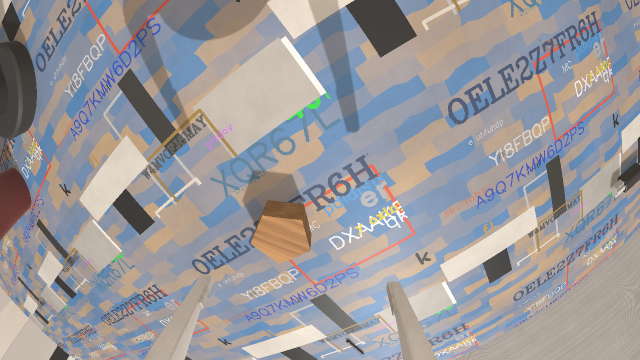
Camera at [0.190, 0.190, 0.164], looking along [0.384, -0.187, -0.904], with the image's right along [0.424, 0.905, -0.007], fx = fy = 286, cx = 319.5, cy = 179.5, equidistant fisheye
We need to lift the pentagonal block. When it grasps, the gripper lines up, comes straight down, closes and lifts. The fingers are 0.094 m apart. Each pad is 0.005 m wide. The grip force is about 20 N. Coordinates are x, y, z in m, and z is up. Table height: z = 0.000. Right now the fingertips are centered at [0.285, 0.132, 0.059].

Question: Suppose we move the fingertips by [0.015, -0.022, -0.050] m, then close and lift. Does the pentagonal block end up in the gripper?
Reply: No.

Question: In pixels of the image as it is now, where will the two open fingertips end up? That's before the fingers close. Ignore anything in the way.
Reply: [222, 251] and [350, 256]
